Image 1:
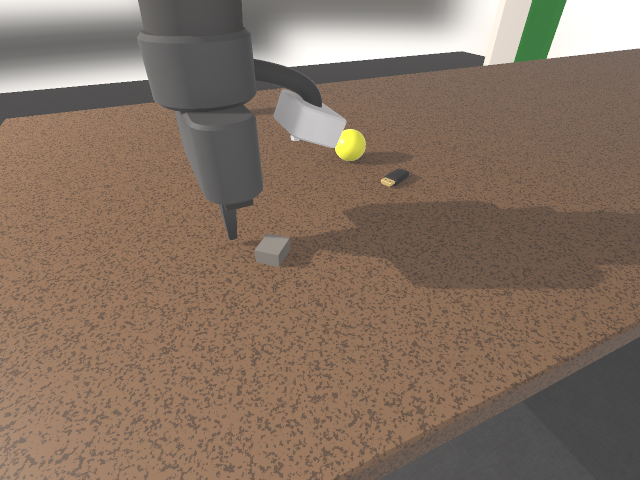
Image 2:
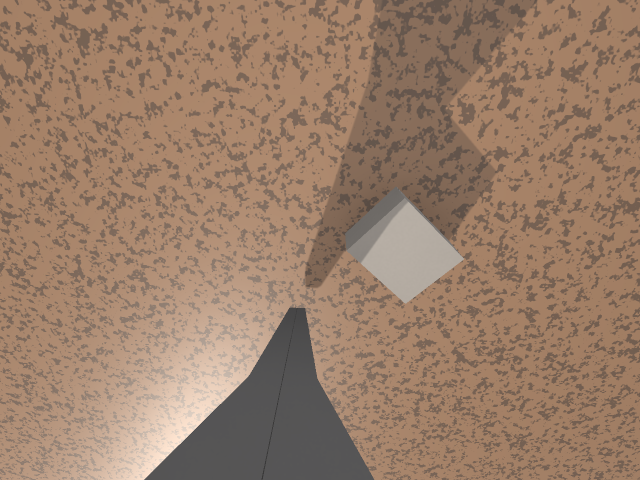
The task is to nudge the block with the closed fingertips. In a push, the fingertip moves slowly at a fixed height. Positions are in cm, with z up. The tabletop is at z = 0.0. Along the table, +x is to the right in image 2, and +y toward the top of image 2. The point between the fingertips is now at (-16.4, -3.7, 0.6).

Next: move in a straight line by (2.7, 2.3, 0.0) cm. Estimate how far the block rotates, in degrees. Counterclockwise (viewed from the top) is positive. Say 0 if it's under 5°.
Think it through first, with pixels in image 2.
The push goes from (297, 314) to (384, 256).
In image 2, it goes mostly right.
The center of mass is at (400, 245).
The push's line passes through the center of mass.
Pushing right, through the center of mass, slides it with almost no turn.
Answer: 0
